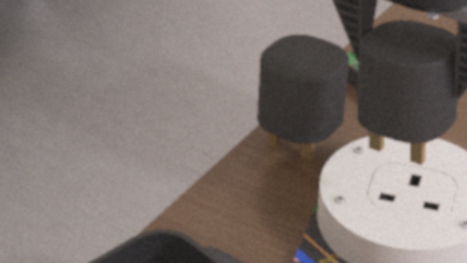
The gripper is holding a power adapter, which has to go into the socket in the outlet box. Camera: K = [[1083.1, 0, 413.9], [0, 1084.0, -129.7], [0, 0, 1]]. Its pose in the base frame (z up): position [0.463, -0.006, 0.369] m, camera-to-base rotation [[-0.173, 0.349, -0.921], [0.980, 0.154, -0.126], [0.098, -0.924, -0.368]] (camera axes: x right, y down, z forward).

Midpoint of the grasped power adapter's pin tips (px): (405, 145)
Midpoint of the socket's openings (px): (412, 189)
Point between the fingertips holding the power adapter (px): (409, 77)
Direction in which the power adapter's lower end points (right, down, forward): [-0.04, 0.95, 0.31]
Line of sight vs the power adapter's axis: 58 degrees
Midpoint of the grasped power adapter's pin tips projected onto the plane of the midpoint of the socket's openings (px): (400, 197)

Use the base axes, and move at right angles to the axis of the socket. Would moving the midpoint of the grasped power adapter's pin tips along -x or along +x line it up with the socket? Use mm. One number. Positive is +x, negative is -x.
-8

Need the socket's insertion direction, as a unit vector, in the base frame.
[0.00, 0.00, -1.00]

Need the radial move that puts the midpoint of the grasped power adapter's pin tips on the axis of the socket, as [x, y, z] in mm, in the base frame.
[-7.8, 4.9, 0.0]

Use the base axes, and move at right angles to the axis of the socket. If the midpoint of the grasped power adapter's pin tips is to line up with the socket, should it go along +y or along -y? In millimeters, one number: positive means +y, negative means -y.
5

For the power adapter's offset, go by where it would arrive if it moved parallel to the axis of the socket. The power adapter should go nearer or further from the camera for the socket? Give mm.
Further, 7 mm.

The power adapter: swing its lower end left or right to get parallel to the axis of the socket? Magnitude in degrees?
4 degrees left

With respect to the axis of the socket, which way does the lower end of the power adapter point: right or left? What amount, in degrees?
4 degrees right

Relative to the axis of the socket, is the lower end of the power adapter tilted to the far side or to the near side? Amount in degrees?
3 degrees to the near side

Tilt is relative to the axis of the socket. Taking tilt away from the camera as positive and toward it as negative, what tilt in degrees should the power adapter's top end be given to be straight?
-3°

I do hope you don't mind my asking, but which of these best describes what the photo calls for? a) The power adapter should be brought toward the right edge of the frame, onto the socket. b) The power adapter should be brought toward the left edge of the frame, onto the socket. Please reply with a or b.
a

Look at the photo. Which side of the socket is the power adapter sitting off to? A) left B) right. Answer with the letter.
A

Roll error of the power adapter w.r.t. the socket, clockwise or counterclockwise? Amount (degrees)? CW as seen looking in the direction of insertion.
17 degrees clockwise

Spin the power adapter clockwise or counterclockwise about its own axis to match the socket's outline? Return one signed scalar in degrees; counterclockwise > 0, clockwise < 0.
17
